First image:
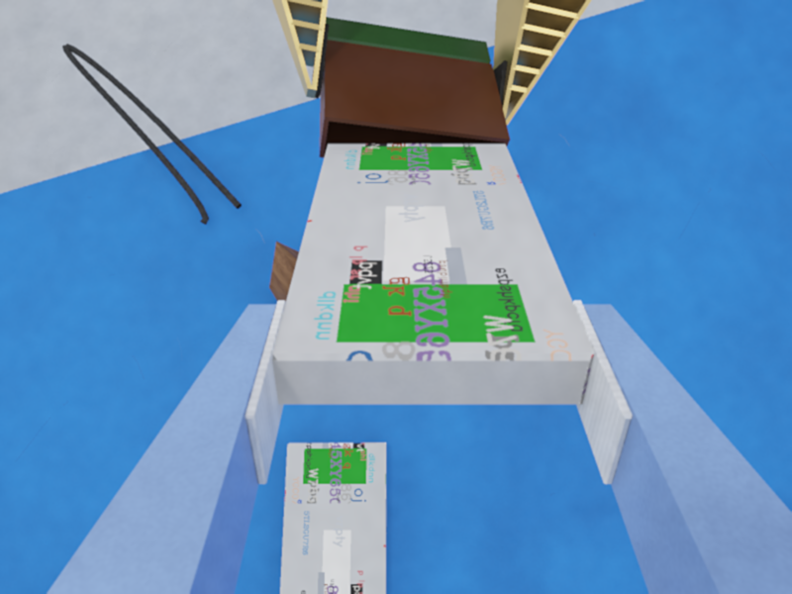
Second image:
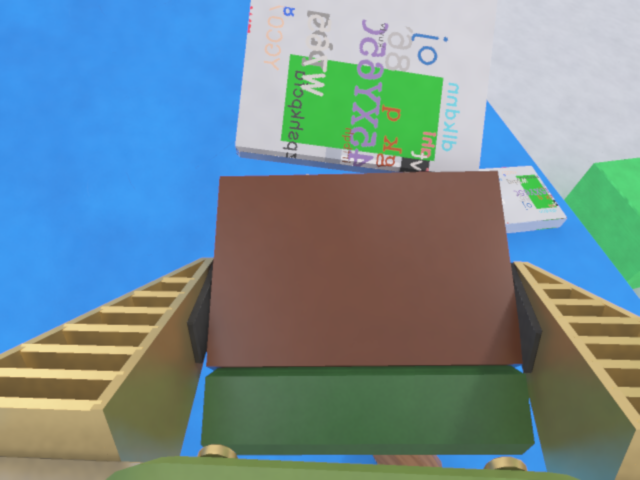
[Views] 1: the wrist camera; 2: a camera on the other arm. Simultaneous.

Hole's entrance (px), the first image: (414, 148)
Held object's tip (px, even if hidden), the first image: (416, 161)
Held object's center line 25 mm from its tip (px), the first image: (418, 192)
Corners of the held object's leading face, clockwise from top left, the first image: (329, 145), (503, 145), (500, 176), (331, 176)
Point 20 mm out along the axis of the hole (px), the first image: (419, 191)
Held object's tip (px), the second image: (354, 169)
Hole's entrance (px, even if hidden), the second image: (356, 190)
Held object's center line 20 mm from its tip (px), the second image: (363, 87)
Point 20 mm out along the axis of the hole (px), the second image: (354, 118)
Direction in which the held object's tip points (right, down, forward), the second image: [-0.11, 0.99, 0.00]
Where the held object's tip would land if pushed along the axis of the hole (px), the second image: (355, 190)
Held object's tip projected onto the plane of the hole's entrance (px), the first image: (414, 149)
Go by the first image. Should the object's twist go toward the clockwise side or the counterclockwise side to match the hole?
clockwise
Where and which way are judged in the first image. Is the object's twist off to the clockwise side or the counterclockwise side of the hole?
counterclockwise
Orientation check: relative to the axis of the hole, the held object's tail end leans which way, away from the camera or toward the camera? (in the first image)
Toward
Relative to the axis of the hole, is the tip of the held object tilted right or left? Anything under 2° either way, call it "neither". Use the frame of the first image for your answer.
neither
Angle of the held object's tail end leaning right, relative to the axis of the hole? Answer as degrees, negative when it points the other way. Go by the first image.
-0.8
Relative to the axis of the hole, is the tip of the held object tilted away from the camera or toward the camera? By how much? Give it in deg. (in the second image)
Away, 20.1°
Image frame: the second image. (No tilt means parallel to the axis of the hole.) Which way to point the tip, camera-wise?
Toward the camera.
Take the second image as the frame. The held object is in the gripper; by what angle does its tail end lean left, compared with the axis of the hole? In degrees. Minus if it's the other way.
-7.9
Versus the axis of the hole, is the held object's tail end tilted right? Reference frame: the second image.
Yes
